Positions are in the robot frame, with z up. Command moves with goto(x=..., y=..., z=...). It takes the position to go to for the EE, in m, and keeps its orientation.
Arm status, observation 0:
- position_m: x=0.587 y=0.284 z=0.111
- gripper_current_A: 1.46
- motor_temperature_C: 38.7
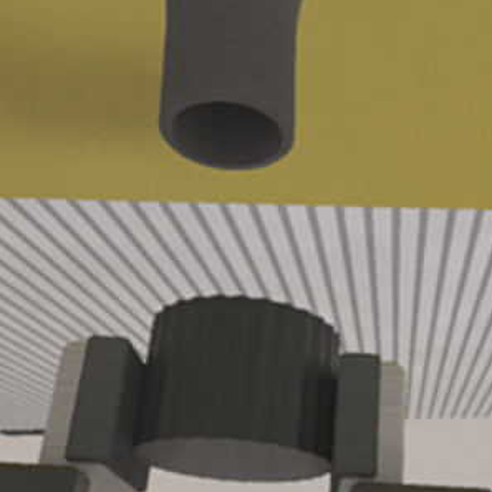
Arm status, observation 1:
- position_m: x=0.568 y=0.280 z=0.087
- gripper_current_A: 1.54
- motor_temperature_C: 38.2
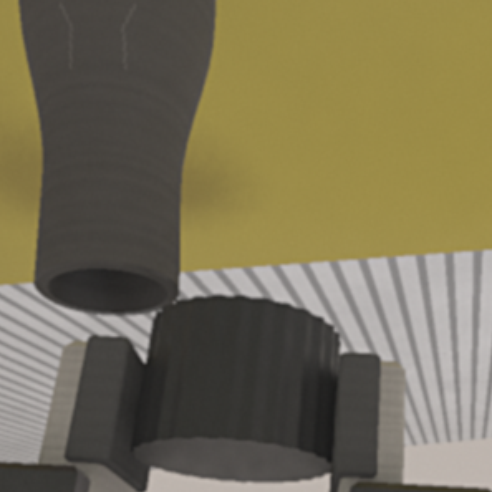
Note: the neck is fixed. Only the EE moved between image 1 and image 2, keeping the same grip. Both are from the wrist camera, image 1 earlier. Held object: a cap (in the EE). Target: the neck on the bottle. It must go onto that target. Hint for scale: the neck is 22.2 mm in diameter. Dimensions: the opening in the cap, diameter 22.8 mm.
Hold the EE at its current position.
goto(x=0.568, y=0.280, z=0.087)

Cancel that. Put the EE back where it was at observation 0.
goto(x=0.587, y=0.284, z=0.111)
